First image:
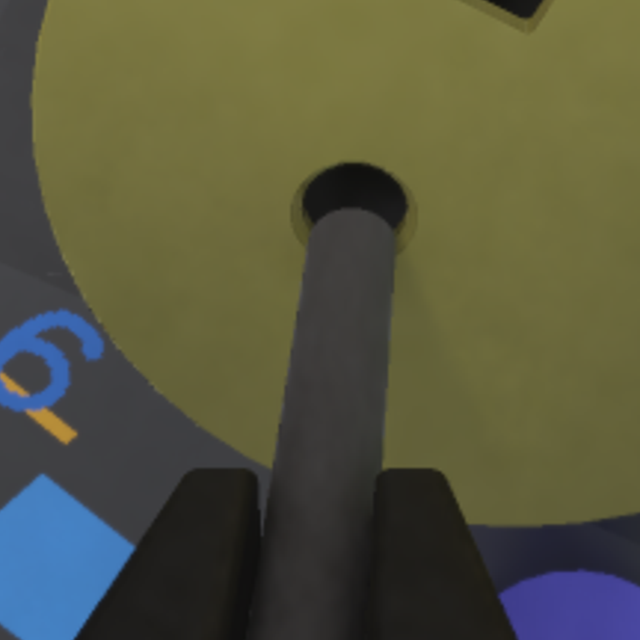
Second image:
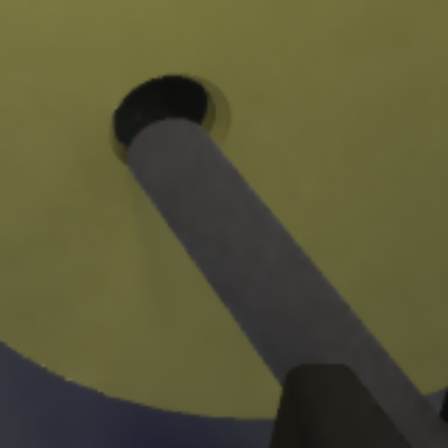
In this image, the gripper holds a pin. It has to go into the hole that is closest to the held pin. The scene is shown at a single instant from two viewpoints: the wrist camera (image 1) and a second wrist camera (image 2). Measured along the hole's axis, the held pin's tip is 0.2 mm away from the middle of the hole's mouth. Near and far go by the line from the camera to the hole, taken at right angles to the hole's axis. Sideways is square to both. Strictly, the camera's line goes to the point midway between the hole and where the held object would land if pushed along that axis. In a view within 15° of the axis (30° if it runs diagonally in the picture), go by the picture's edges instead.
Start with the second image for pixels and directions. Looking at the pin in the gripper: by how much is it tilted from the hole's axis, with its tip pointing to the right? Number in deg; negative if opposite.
0
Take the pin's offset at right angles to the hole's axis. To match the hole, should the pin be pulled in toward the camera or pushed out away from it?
Pulled in
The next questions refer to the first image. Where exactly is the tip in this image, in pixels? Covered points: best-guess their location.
(352, 240)
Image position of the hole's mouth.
(354, 215)
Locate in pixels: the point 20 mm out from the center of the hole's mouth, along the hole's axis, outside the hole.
(328, 455)
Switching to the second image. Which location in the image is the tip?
(165, 148)
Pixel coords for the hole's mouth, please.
(169, 125)
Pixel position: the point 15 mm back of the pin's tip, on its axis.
(288, 311)
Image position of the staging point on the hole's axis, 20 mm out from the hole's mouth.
(348, 351)
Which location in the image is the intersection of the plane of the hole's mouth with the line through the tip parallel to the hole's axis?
(164, 147)
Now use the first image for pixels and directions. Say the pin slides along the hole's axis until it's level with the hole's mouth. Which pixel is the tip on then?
(352, 238)
